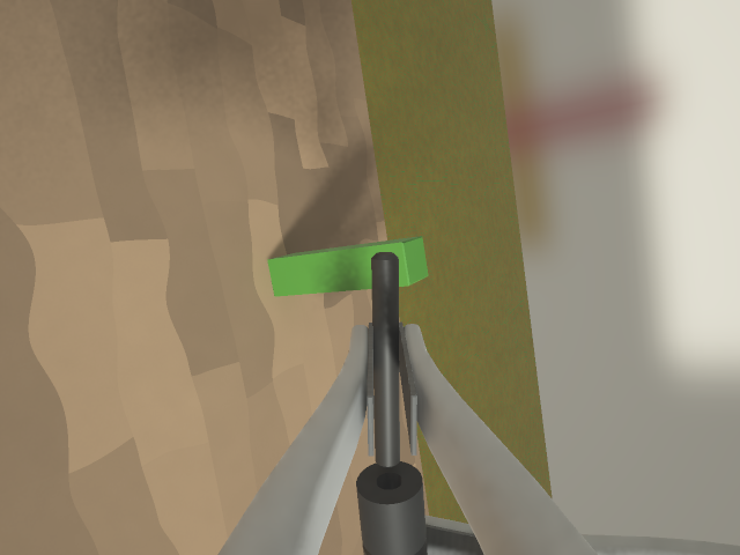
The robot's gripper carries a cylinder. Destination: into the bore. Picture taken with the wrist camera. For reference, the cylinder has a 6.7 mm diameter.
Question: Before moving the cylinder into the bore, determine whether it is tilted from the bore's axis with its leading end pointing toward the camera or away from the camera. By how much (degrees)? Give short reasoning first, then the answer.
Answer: If it were straight, the cylinder would be seen about 55° from end-on
It's seen about 57° from end-on
Its rear end leans 57 - 55 = 2° away from the camera, so its leading end points toward the camera
Final answer: 2 degrees toward
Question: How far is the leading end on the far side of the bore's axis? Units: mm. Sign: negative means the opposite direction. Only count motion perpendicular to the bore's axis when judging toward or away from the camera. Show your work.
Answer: Leading end at (387, 463), bore at (389, 480)
Gap along the axis ≈ 2.6 mm
Pushed straight in, it lands at (388, 471)
Its miss has a component of 9.7 px away from the camera
Scale that way ≈ 2.43 px/mm
Offset = 9.7 / 2.43 = 4.0 mm
Final answer: 4.0
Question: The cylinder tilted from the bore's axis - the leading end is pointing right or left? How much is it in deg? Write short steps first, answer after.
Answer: Leading end at (387, 463)
50 mm back along its center line: (385, 282)
If it were straight, that would be at (372, 284)
The difference has a component of 13.2 px right
At about 4.08 px/mm, that's 13.2 / 4.08 = 3.2 mm
Its rear end leans asin(3.2 / 50) = 4° that way, so its leading end points left
Final answer: 4 degrees left
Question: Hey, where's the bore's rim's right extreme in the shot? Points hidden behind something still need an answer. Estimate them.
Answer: (402, 479)
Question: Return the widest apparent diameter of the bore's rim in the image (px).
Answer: 26
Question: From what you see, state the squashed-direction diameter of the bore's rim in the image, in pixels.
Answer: 17
